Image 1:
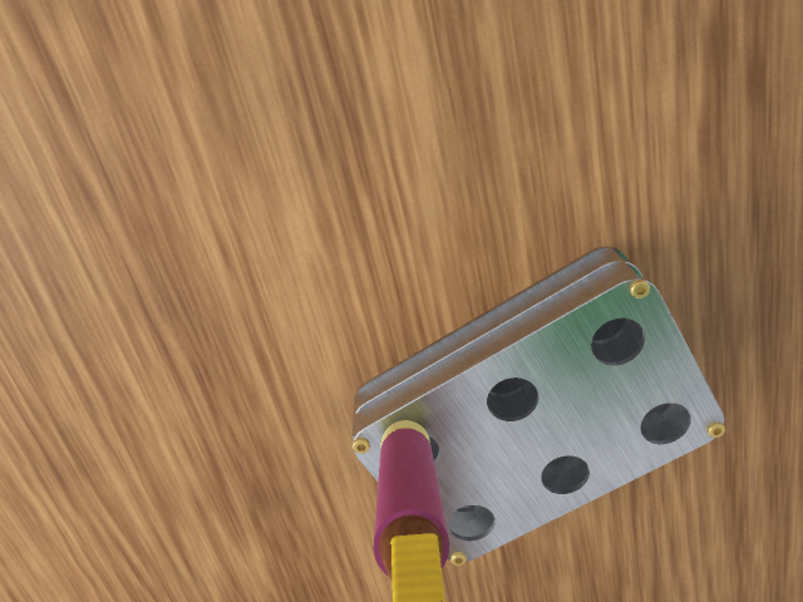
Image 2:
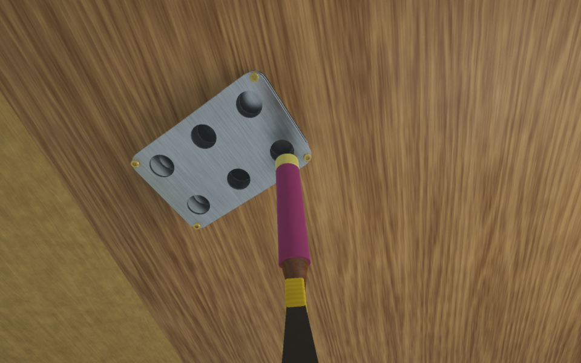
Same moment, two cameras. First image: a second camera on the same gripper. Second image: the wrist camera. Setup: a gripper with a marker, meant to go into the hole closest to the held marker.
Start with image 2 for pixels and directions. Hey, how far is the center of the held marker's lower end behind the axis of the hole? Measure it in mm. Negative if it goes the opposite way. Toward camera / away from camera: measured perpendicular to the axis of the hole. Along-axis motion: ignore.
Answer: 7.7
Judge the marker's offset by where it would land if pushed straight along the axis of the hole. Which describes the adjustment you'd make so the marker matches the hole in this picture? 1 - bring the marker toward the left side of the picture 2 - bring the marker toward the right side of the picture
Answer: 1
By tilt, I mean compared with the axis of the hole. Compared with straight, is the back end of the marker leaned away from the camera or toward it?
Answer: Away from the camera
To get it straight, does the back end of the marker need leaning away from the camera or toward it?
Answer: Toward the camera
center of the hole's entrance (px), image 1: (414, 453)
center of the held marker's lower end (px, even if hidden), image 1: (405, 443)
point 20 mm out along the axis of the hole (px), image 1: (417, 488)
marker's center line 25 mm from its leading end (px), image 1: (406, 464)
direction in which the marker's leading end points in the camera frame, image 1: [-0.02, -0.06, 1.00]
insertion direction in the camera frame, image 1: [-0.04, -0.42, 0.91]
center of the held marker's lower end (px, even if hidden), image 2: (286, 161)
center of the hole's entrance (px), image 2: (282, 151)
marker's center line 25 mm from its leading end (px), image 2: (288, 183)
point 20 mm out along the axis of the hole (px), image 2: (282, 160)
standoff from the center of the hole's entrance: 3.3 mm
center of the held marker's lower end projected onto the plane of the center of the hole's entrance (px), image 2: (286, 160)
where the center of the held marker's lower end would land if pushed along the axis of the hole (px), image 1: (405, 438)
